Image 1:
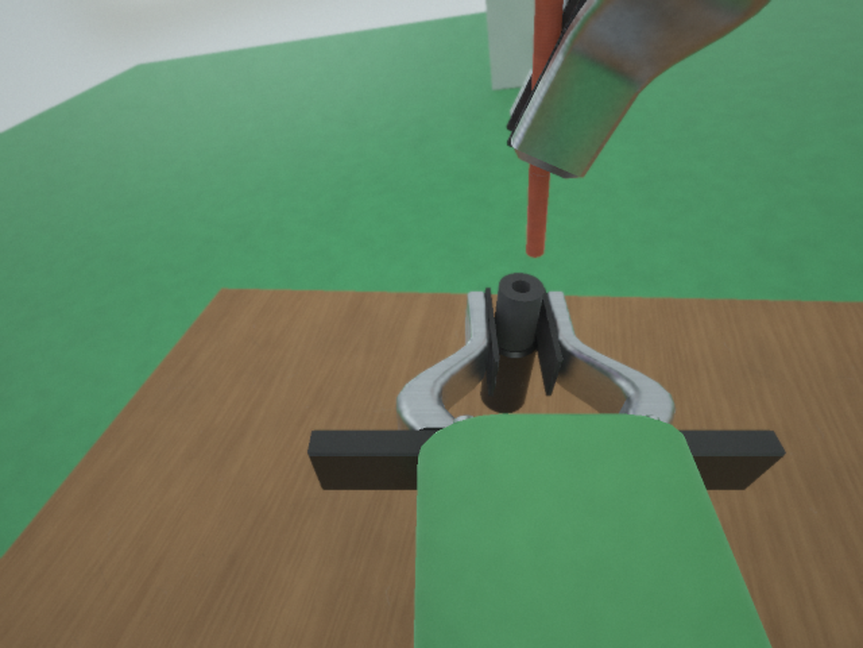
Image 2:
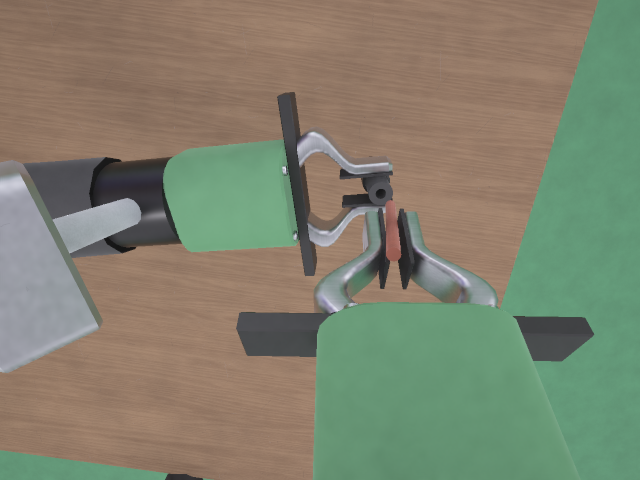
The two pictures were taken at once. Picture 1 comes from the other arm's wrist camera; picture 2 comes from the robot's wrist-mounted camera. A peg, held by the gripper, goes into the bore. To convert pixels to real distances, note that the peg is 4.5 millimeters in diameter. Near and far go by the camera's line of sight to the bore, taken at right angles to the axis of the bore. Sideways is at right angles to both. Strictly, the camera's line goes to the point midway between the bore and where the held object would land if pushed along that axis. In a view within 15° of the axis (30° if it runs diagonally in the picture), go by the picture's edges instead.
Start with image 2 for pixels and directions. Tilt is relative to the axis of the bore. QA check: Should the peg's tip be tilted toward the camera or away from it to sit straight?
The tip should be tilted 10° toward the camera.

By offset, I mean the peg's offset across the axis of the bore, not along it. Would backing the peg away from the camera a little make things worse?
Yes

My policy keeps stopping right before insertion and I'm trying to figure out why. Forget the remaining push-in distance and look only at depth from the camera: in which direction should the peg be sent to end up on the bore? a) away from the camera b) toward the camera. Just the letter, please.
b

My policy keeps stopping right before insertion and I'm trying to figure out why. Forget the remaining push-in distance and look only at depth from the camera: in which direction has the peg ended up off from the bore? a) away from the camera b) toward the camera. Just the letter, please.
a

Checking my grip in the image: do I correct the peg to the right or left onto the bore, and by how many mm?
Left, 2.2 mm

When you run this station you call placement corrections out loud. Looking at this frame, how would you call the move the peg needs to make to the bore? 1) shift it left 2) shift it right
1

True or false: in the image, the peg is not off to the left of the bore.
True

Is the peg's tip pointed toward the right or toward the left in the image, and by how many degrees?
Toward the right, 5°

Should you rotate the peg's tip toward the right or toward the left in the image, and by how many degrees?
Toward the left, 5°
